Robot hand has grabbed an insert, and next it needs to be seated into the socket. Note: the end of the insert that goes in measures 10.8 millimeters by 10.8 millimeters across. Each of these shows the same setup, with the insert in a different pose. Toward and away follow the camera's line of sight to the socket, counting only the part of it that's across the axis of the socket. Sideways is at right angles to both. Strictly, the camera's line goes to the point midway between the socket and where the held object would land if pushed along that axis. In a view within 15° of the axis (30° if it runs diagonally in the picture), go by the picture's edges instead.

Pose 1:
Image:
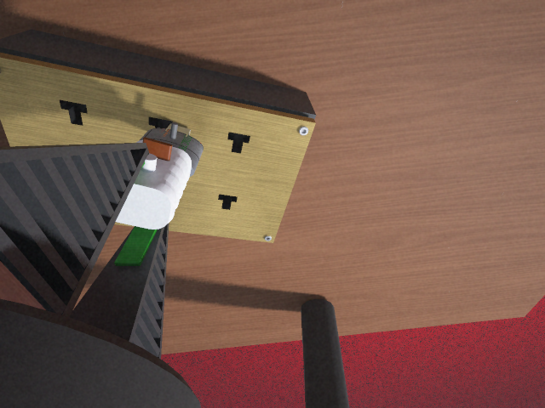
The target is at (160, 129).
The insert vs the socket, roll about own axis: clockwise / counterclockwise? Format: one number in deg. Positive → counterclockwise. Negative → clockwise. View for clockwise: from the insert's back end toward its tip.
-5

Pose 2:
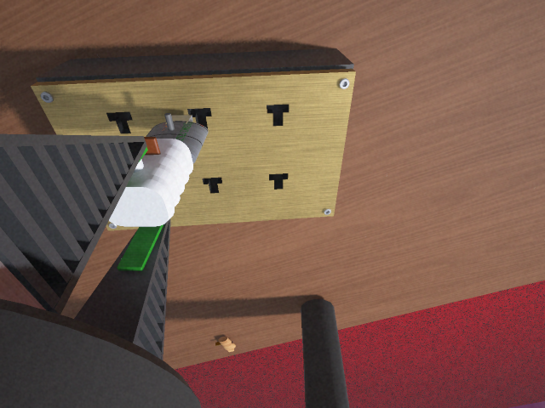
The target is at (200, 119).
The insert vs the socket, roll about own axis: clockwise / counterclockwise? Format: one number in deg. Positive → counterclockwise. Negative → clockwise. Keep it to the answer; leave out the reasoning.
0

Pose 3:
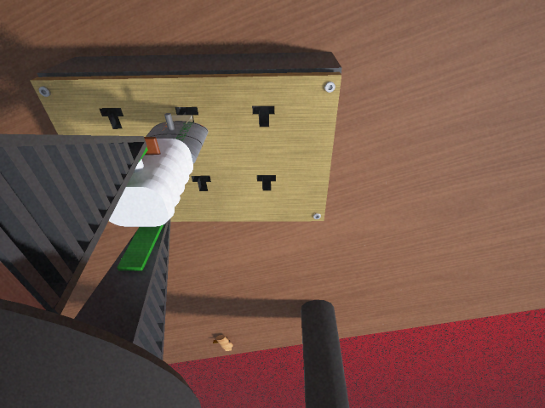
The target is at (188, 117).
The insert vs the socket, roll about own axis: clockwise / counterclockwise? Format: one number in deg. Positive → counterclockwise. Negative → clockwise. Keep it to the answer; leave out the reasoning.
0

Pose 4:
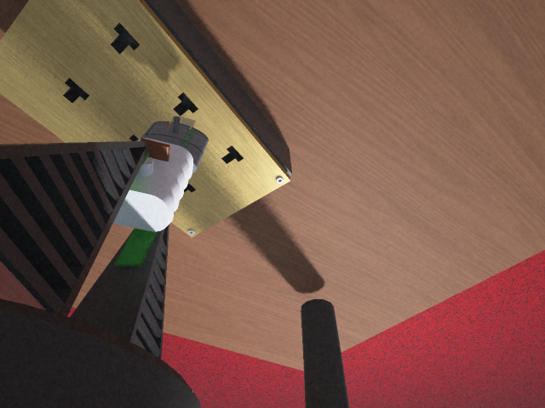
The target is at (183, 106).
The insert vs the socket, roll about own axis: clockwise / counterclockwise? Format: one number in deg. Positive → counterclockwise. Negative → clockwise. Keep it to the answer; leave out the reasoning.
39

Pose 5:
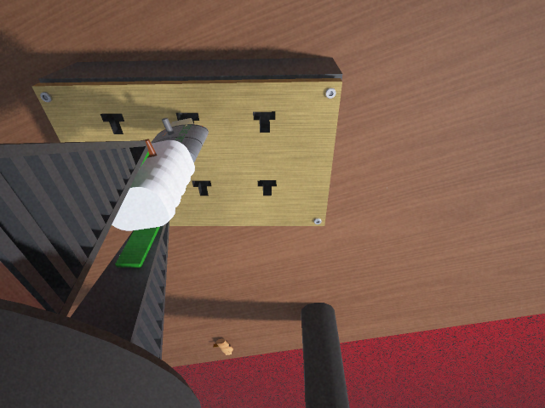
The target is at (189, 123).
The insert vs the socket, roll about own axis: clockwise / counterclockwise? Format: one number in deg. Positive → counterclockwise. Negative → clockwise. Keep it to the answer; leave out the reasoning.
11

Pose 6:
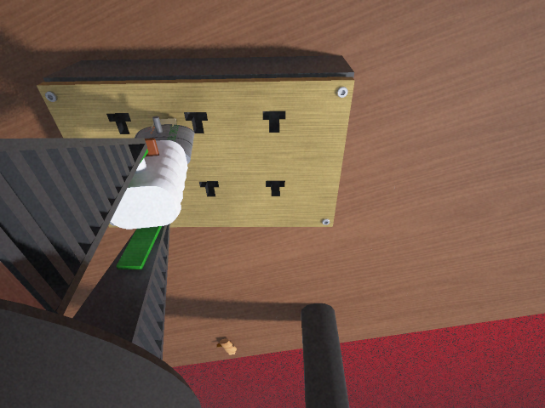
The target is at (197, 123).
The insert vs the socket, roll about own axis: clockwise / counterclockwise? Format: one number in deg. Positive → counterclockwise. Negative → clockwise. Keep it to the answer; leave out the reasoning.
-1

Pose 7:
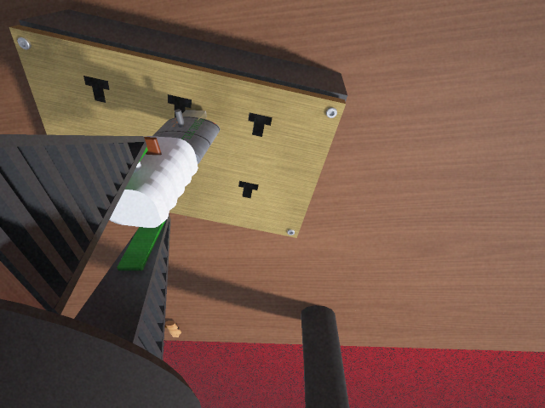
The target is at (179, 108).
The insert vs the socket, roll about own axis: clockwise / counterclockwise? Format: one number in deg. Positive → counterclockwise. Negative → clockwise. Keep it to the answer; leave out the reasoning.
12

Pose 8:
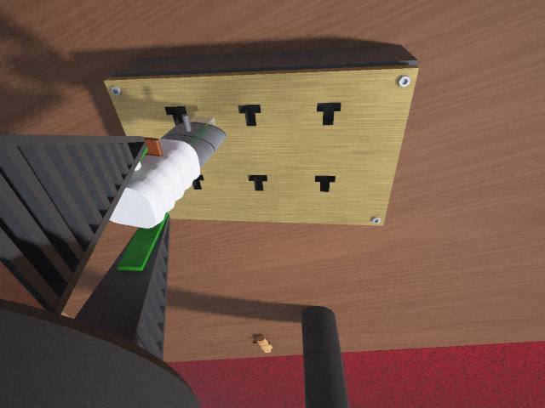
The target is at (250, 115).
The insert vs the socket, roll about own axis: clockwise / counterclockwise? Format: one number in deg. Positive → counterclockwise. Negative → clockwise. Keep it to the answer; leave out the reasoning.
-3
